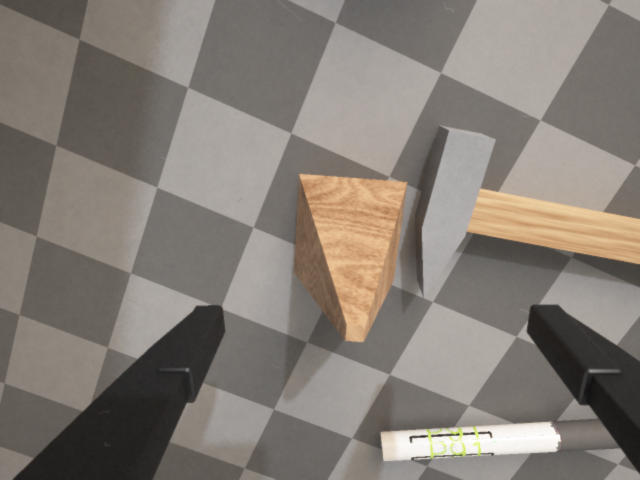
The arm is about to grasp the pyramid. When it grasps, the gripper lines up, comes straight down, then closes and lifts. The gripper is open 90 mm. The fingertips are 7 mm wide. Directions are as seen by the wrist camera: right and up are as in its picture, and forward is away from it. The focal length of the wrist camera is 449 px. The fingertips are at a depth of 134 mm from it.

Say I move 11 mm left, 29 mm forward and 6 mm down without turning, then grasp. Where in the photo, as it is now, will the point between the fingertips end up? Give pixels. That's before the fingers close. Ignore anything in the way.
(333, 322)

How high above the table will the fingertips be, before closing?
75 mm

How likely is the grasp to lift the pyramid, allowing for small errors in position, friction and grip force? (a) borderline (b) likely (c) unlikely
a
